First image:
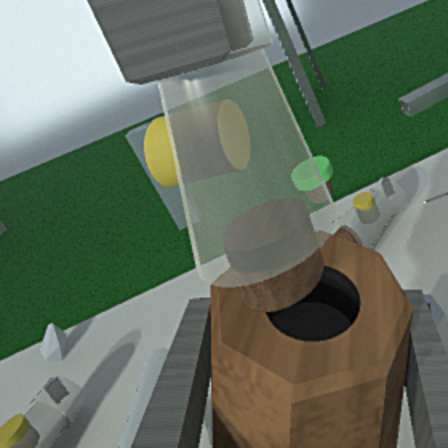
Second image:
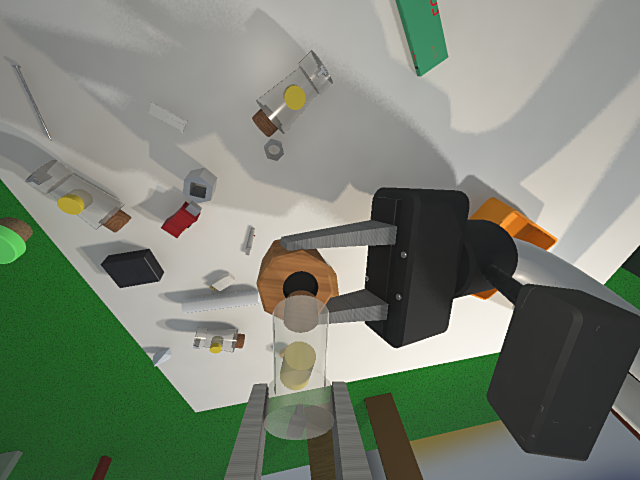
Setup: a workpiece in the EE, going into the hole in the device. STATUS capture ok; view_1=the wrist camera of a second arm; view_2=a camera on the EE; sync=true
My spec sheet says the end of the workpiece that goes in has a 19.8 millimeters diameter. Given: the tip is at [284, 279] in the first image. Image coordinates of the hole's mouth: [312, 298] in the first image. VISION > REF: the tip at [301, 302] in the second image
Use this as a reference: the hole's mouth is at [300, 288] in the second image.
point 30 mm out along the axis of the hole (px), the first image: [319, 182]
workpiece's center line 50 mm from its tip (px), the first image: [215, 73]
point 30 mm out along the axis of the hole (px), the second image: [306, 310]
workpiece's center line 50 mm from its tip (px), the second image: [300, 383]
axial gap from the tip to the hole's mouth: 5.2 mm
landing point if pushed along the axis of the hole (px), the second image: [300, 298]
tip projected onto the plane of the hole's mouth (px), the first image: [283, 298]
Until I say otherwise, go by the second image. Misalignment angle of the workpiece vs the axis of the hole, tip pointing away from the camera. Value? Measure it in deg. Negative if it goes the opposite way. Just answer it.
-17
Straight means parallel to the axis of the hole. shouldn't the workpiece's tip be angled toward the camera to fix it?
no
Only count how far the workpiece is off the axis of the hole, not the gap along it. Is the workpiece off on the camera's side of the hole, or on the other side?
the other side
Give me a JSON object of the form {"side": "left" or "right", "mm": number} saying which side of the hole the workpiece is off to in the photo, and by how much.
{"side": "left", "mm": 1.6}
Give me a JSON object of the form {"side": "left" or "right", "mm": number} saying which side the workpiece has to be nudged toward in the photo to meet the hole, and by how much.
{"side": "right", "mm": 1.6}
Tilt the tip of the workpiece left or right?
Left
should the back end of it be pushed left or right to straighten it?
right
